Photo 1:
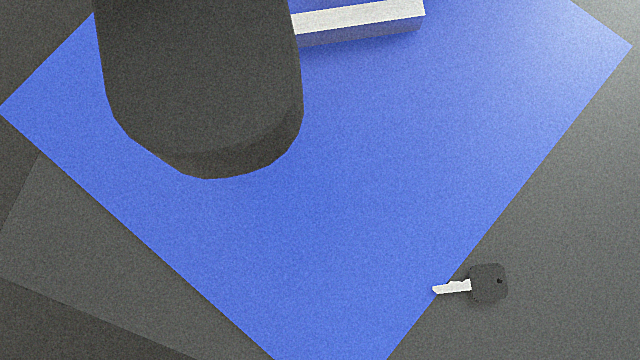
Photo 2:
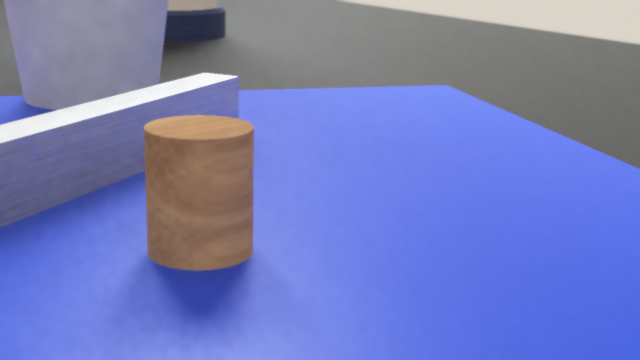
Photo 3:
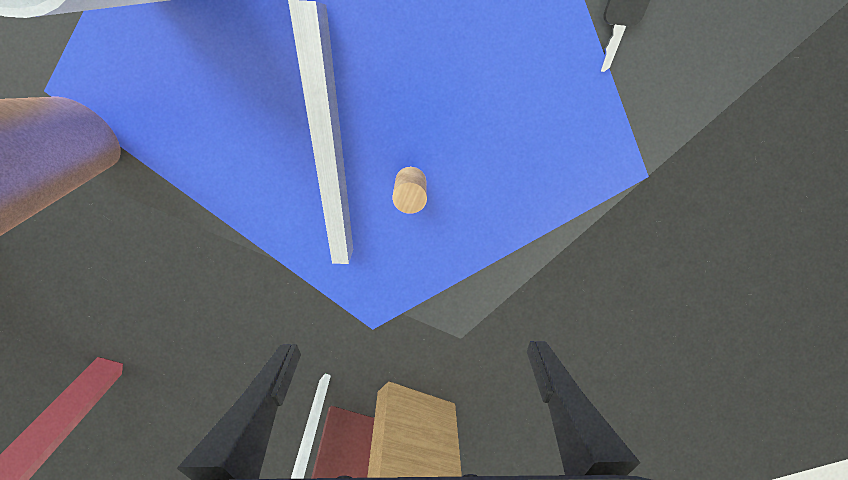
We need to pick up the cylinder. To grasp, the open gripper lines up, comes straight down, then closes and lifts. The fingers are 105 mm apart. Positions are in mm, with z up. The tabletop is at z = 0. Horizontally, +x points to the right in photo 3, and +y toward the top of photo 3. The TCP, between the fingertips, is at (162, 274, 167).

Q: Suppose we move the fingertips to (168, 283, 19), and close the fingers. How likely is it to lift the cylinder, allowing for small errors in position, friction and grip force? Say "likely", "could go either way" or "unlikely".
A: likely
